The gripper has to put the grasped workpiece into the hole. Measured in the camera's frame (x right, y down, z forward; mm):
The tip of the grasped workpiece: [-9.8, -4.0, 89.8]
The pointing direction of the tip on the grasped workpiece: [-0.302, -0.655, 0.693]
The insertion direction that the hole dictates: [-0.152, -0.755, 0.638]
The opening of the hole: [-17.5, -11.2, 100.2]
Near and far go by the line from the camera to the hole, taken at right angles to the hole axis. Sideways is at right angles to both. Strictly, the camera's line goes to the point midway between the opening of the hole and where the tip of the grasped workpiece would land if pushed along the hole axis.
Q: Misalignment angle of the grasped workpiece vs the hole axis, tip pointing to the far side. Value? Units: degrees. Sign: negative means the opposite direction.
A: 7
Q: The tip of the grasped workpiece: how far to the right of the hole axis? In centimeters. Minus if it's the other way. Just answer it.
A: 0.6
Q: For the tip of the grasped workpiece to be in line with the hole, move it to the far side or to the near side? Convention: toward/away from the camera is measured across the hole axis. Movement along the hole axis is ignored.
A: far side
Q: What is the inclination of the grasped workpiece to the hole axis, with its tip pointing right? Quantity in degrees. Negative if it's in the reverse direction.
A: -9
